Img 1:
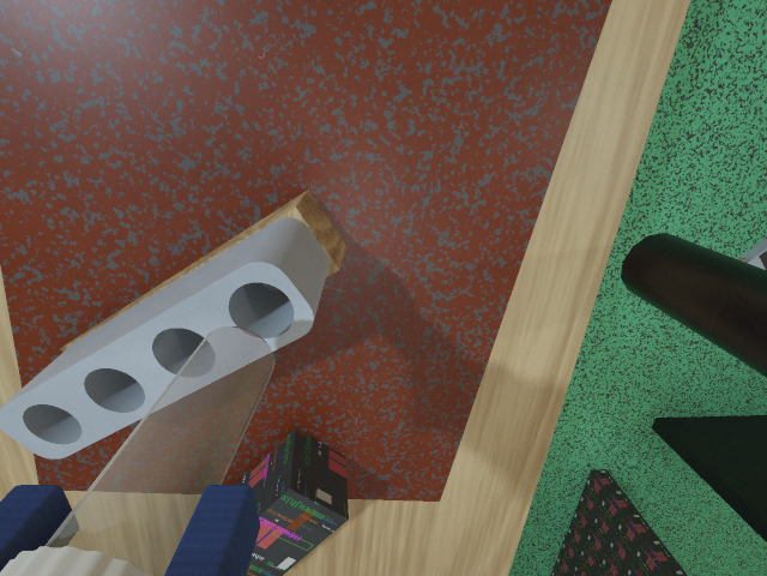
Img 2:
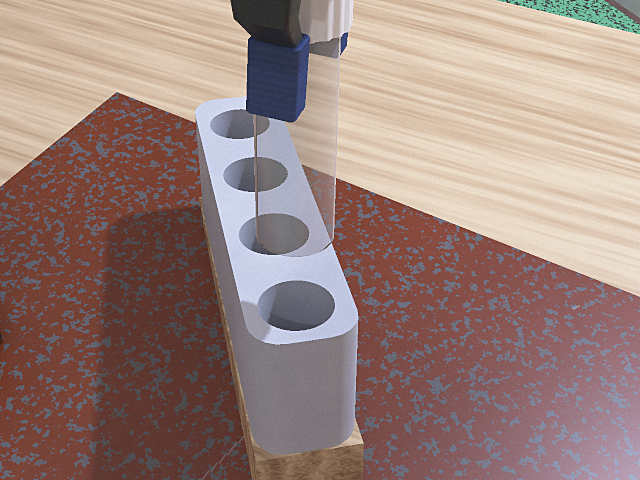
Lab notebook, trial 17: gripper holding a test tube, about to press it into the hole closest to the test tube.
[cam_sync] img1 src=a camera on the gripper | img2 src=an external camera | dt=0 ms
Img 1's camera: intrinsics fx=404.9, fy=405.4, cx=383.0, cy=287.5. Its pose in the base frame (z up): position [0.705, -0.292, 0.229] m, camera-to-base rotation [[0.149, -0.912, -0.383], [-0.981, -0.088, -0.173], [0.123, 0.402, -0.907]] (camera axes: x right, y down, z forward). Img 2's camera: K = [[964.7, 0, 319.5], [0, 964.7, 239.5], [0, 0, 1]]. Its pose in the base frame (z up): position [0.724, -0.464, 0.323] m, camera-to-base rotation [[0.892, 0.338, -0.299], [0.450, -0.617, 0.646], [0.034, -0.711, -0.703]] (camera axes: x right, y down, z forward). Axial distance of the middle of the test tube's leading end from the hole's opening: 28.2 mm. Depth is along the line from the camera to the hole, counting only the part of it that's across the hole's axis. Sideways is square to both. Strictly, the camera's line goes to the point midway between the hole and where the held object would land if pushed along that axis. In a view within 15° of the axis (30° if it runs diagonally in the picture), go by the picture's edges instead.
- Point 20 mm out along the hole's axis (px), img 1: x=246, y=340
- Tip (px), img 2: x=295, y=237
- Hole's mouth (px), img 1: x=261, y=311
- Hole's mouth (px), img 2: x=296, y=304

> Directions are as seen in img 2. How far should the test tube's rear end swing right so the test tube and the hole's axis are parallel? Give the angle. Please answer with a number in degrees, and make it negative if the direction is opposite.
-1

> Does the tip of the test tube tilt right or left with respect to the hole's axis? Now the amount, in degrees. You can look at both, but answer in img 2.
1° left
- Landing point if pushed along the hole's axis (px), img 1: x=261, y=311
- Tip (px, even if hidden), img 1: x=239, y=355
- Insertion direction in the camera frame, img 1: [0.00, -0.47, 0.88]
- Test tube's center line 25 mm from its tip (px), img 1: x=206, y=409

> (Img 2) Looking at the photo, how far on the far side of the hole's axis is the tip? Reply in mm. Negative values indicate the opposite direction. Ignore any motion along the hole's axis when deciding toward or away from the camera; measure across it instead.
0.0
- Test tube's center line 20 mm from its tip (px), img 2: x=295, y=182
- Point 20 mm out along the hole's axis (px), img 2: x=295, y=257

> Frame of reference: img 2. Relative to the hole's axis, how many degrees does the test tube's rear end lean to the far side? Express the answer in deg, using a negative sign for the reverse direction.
3

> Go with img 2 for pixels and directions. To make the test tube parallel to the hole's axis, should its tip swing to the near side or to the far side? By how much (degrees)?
3° to the far side
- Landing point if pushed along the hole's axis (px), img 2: x=296, y=304
